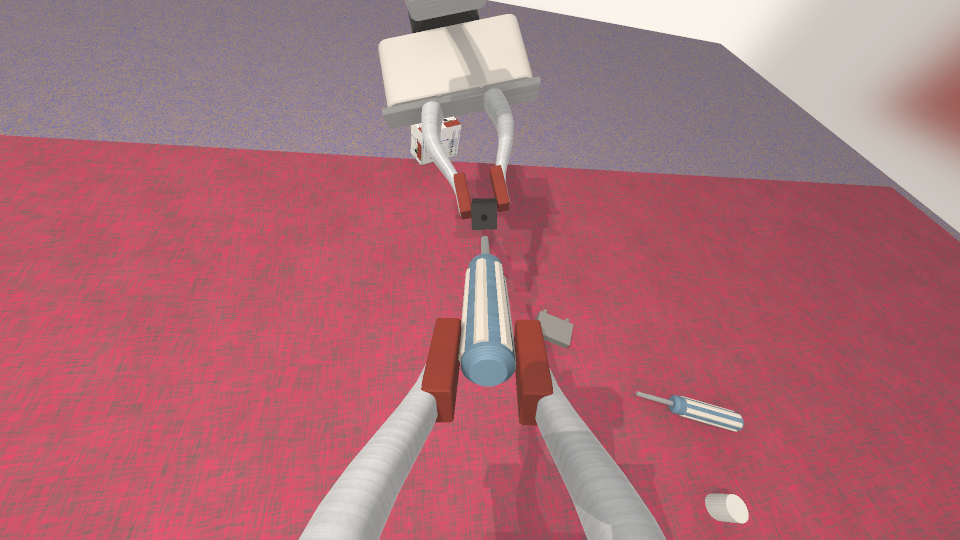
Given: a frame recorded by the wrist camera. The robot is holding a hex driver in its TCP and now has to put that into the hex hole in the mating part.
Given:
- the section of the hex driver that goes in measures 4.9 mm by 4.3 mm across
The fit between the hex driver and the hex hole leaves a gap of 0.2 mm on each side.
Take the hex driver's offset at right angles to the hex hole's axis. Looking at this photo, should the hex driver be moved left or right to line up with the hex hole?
It should be moved left.

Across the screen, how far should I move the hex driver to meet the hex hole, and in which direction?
1.5 mm to the left

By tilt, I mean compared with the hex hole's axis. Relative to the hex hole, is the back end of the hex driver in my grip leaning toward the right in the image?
Yes

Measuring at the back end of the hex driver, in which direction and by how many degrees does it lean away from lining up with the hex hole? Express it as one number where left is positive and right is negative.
-2°

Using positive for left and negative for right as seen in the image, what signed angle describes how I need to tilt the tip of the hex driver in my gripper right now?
-2°

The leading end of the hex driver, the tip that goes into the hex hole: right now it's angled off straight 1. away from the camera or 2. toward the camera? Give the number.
2

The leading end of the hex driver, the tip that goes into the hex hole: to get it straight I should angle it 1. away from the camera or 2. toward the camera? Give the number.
1

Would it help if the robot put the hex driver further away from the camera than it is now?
No

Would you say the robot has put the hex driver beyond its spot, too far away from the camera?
Yes
